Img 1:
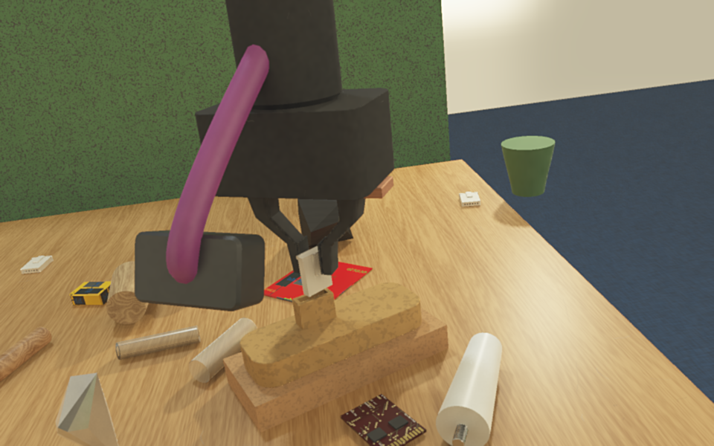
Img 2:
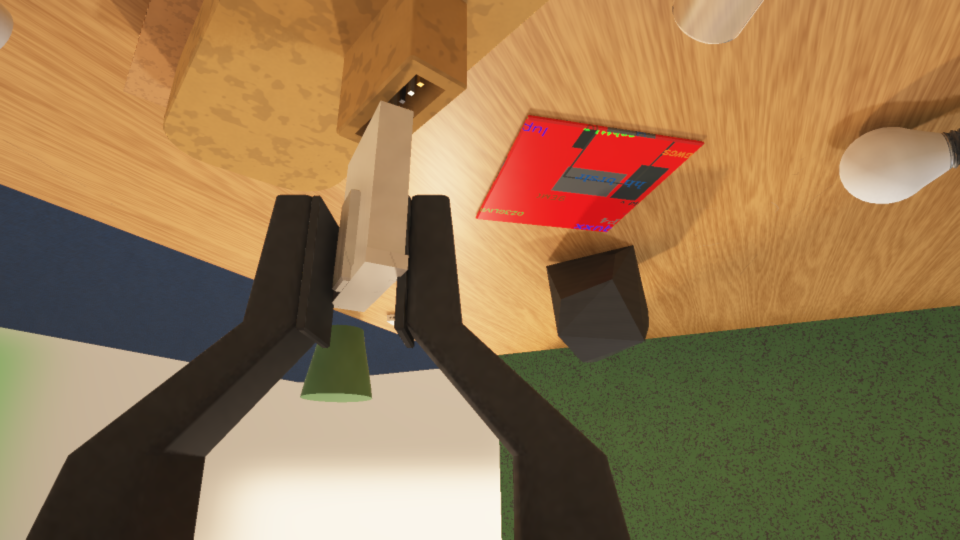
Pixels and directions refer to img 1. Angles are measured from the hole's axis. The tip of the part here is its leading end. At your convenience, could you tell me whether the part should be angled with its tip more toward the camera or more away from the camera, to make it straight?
Toward
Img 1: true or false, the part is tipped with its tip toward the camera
false
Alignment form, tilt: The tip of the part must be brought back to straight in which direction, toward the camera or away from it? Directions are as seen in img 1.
The tip must be brought back 2° toward the camera.
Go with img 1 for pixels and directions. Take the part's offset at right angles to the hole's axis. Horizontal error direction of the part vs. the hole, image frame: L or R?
R
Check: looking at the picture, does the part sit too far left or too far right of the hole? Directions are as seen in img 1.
Too far right
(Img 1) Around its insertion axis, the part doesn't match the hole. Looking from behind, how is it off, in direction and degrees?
Counter-clockwise by 13°
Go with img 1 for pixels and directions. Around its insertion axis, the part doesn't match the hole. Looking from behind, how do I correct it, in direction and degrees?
Clockwise by 13°
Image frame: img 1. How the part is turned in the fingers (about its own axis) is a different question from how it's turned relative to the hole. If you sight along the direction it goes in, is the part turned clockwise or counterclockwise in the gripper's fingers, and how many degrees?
Clockwise, 28 degrees
